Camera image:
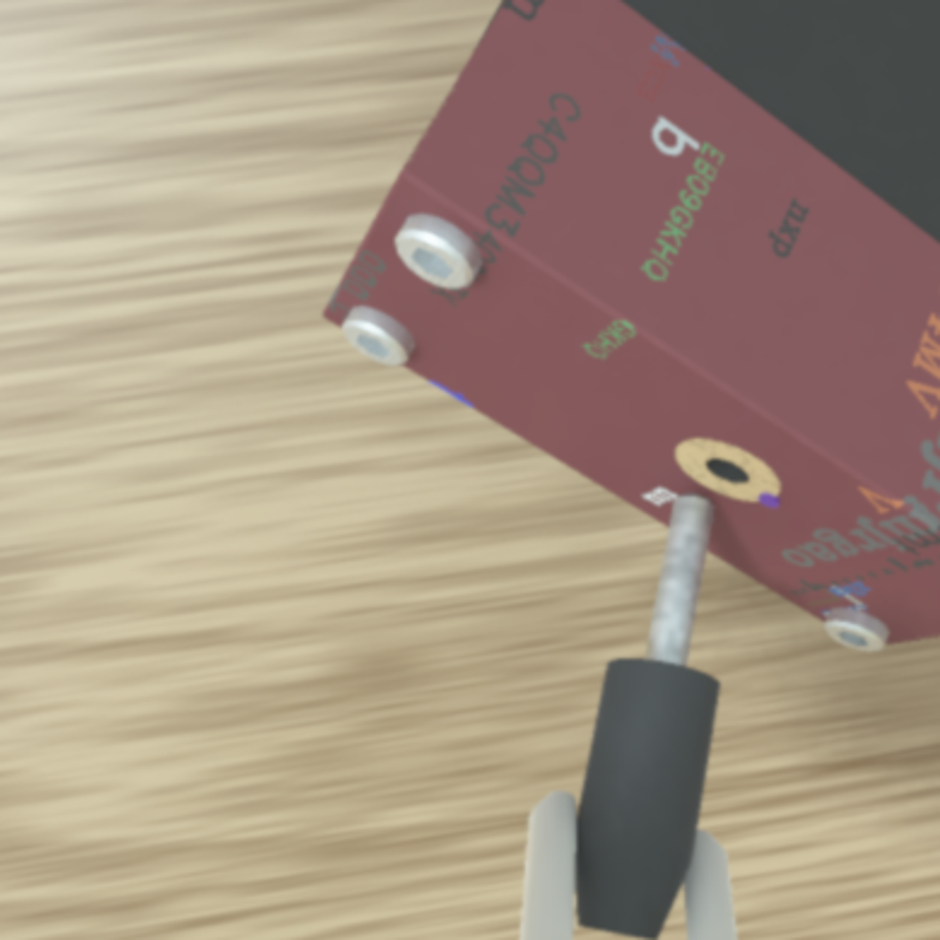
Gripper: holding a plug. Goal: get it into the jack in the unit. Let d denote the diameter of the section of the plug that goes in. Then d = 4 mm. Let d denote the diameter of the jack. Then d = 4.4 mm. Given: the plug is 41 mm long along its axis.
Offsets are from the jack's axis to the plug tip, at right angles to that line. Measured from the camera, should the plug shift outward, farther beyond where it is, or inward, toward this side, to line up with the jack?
Inward

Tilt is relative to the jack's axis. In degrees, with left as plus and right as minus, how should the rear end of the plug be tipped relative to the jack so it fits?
+12.3°

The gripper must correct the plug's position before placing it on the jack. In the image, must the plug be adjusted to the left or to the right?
To the right
